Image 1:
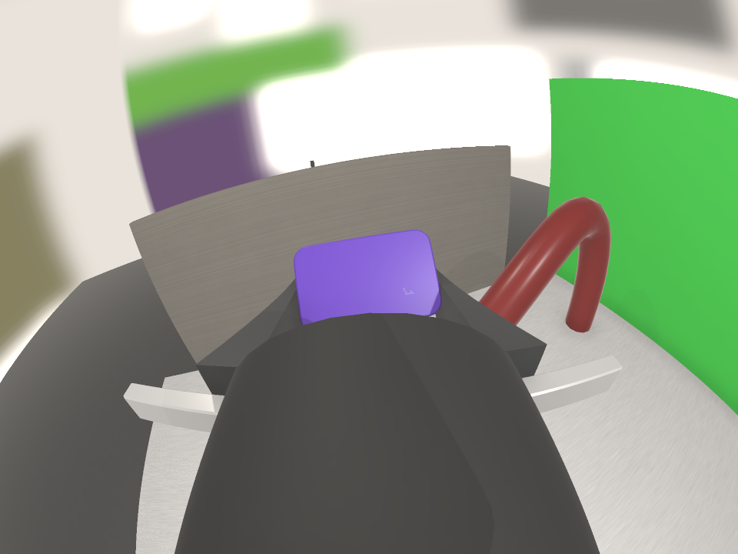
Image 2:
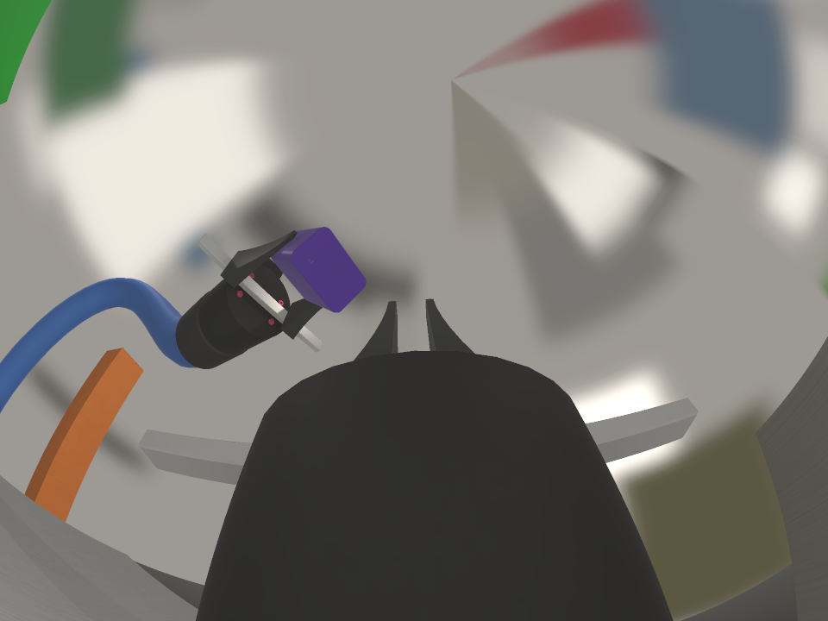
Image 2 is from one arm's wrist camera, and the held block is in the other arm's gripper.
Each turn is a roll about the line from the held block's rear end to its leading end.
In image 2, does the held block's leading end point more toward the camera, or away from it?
toward

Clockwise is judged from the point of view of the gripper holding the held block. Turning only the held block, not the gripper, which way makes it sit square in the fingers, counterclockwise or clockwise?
clockwise

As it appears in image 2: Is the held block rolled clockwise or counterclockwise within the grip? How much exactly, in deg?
6° clockwise

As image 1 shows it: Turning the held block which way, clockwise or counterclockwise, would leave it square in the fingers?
clockwise

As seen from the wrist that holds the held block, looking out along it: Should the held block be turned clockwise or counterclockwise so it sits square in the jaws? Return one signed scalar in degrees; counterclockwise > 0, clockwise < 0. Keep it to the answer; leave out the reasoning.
-6

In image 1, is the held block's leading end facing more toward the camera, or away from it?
away
